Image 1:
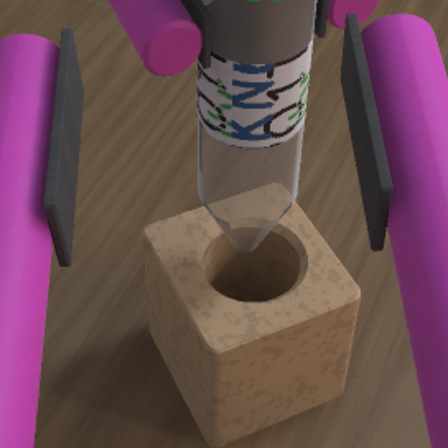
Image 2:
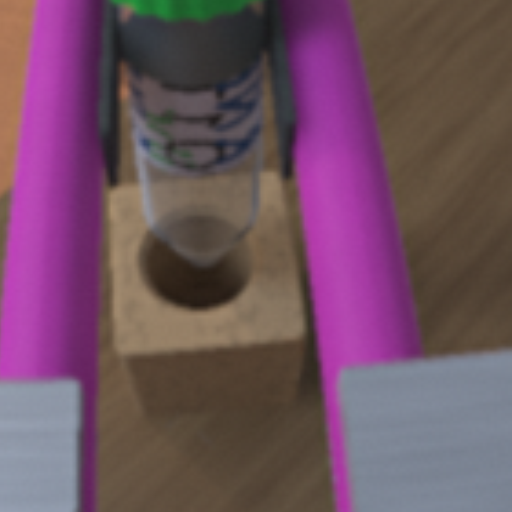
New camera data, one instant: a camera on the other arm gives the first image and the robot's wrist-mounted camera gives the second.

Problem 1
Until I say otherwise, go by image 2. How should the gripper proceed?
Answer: Tilt the gripped object's top 2.3° towards the camera, pivoting on its bottom. Move the gripped object 1.0 mm left and 2.3 mm away from the camera. Then push it straight in.
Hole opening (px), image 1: [251, 258]
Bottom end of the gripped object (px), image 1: [245, 243]
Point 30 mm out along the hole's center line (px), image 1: [255, 183]
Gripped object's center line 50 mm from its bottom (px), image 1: [251, 113]
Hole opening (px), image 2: [200, 257]
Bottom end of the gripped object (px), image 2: [204, 256]
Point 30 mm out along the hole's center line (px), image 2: [194, 193]
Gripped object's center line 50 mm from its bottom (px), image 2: [197, 127]
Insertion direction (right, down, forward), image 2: [0.06, 0.63, 0.78]
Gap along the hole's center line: 4.6 mm
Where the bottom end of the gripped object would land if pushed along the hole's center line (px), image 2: [204, 265]
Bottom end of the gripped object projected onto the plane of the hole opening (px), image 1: [244, 254]
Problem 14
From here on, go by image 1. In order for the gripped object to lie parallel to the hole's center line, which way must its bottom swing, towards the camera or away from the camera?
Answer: Towards
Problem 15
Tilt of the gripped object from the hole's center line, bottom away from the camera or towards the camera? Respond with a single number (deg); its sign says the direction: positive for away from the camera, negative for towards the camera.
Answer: +2.5
